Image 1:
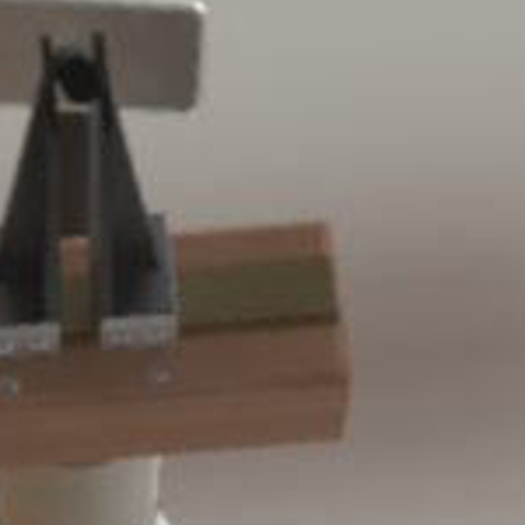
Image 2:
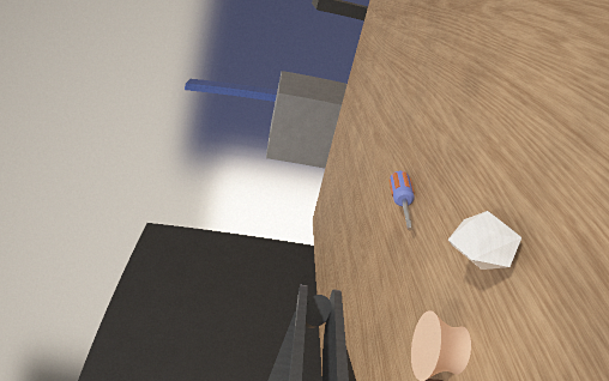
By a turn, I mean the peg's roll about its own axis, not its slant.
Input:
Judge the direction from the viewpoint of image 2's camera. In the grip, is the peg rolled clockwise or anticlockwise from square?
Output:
Clockwise

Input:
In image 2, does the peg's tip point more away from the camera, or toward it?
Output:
Away
